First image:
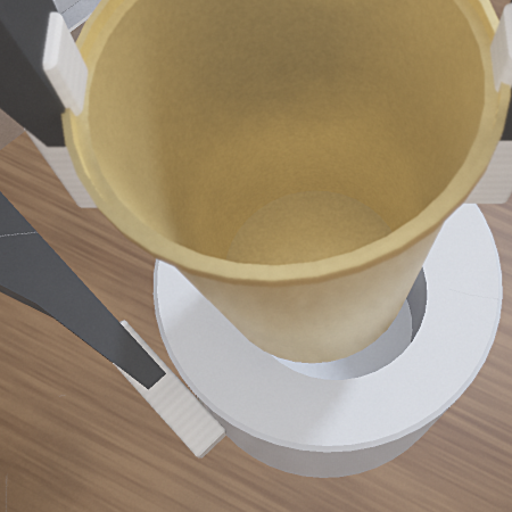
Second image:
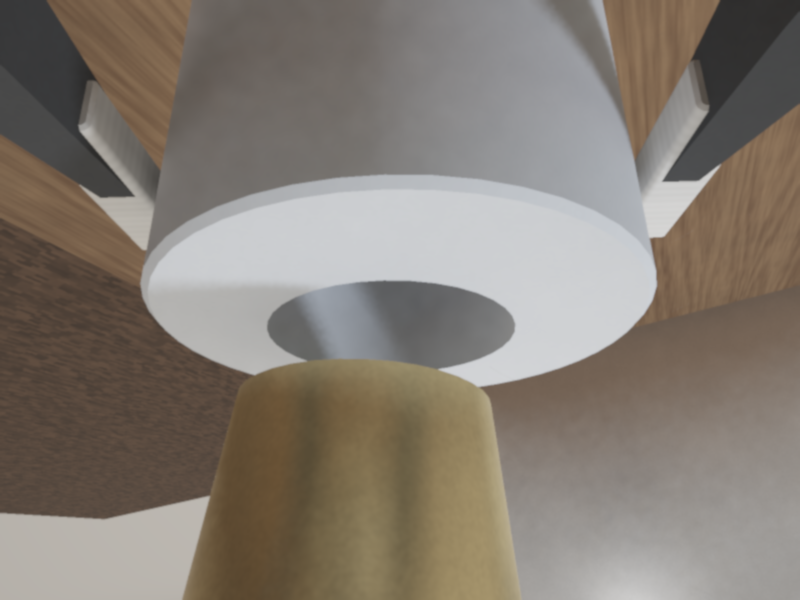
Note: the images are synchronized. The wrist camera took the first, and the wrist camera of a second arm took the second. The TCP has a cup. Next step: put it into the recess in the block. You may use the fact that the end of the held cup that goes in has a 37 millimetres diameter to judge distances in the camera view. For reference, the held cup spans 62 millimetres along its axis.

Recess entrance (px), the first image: (334, 289)
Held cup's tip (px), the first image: (313, 271)
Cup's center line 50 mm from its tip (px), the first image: (289, 127)
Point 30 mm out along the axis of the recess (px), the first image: (339, 230)
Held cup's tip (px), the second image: (364, 407)
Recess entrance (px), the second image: (391, 334)
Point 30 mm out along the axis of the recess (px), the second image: (391, 534)
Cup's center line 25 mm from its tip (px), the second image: (355, 593)
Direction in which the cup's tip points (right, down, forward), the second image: [0.02, -0.88, 0.47]
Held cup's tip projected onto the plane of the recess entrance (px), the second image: (366, 329)
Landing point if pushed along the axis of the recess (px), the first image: (312, 292)
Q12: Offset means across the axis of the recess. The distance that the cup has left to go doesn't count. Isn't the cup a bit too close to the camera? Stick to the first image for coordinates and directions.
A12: Yes
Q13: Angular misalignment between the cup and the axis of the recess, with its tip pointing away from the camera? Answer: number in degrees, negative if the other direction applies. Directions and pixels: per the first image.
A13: -1.1
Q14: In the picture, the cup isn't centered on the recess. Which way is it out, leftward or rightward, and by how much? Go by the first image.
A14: Leftward, 5 mm
